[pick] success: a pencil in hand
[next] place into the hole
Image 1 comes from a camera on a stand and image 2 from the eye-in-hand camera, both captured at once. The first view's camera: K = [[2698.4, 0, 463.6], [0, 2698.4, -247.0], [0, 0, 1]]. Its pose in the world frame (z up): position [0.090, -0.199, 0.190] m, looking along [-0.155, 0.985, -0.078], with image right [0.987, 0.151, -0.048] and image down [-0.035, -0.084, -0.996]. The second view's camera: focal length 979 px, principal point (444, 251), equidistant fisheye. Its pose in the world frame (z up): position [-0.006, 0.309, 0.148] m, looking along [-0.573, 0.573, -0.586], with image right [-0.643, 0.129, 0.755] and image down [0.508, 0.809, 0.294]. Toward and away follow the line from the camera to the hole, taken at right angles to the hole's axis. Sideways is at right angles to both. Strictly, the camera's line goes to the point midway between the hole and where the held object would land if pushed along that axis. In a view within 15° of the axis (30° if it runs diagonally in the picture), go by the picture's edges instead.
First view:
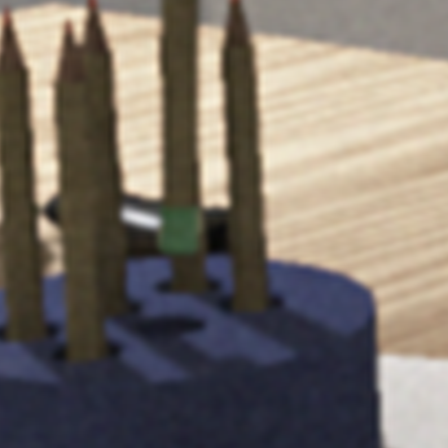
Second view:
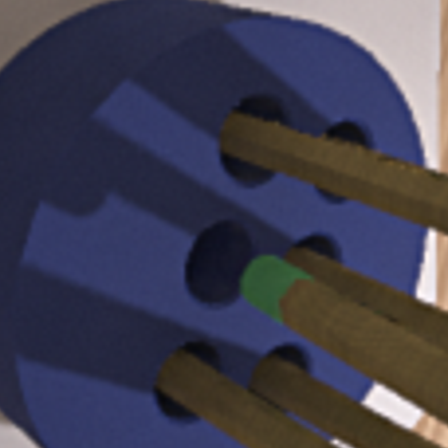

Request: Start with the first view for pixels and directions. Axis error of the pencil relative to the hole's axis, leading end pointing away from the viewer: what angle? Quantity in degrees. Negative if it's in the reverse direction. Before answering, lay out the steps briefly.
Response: If it were straight, the pencil would be seen about 75° from end-on
It's seen about 75° from end-on
Its rear end leans 75 - 75 = 0°
Answer: 0

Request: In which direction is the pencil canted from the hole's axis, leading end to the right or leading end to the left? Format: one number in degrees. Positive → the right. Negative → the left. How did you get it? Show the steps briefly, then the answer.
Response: Leading end at (178, 251)
50 mm back along its center line: (180, 40)
If it were straight, that would be at (166, 40)
The difference has a component of 13.7 px to the right
At about 4.32 px/mm, that's 13.7 / 4.32 = 3.2 mm
Its rear end leans asin(3.2 / 50) = 4° that way, so its leading end points to the left
Answer: -4

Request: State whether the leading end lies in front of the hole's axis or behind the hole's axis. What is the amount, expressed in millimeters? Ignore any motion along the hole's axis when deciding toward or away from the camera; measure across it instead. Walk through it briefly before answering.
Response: The first view: leading end at (178, 251), hole at (171, 324)
The second view: leading end at (259, 278), hole at (222, 264)
Let g be the gap along the axis, d the offset away from the first view's camera, and s the offset to the right in the first view
s ≈ 2.6 mm
In the first view it looks 16.7 mm out along the axis: 0.96 g + 0.28 d = 16.7
In the second view it looks 6.8 mm out along the axis: 0.68 g + 0.69 d - 0.27 s = 6.8
Solving: g = 20.0 mm, d = -8.8 mm
Answer: in front, 8.8 mm
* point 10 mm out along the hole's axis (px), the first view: (169, 283)
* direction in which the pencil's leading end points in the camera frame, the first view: [-0.02, 1.00, 0.08]
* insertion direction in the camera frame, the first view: [0.05, 1.00, 0.08]
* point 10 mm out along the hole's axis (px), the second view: (255, 280)
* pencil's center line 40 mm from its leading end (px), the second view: (423, 375)
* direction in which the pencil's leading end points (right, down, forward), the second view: [-0.71, -0.33, 0.62]
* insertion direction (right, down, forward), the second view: [-0.76, -0.29, 0.59]
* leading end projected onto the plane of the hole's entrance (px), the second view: (192, 244)
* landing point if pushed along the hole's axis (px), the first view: (183, 334)
